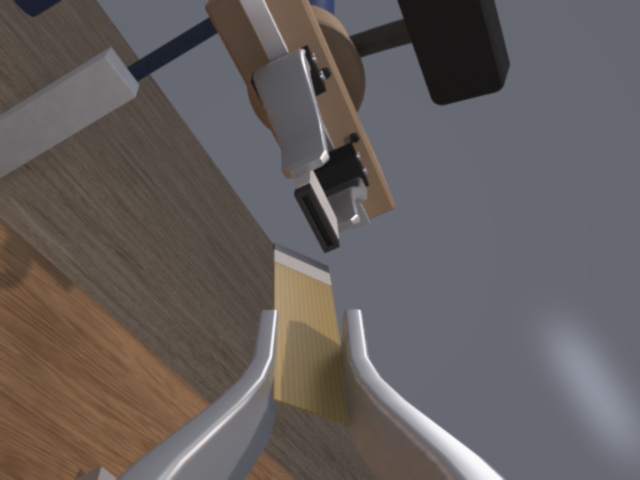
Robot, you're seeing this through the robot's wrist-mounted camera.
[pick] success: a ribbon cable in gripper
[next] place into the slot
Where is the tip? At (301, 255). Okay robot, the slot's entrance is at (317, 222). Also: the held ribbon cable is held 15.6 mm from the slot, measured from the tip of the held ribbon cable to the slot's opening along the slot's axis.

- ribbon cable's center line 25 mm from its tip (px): (305, 309)
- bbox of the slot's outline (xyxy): [301, 195, 333, 247]
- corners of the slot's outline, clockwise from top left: (301, 198), (307, 195), (333, 244), (327, 247)
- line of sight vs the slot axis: 24.6°
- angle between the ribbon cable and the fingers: 5.4°
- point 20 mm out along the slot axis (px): (318, 251)
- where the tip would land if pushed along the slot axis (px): (301, 232)
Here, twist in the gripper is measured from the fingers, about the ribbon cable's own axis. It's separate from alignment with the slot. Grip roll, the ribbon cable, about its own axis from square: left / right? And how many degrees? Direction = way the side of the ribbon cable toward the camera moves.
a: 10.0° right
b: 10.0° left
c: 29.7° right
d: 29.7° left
c
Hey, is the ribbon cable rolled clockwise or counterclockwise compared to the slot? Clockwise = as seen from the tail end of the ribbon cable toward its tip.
counterclockwise
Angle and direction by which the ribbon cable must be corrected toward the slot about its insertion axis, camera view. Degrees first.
34.9° clockwise
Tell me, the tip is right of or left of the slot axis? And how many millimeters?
4.9 mm left
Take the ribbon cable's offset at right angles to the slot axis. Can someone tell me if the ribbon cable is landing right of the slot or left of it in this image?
It's landing left of it.
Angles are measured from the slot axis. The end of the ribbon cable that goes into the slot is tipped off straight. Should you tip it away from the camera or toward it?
away
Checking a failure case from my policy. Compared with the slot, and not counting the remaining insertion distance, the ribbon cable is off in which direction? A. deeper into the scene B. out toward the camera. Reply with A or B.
A
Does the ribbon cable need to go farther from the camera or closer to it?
Closer to the camera, by 3.5 mm.
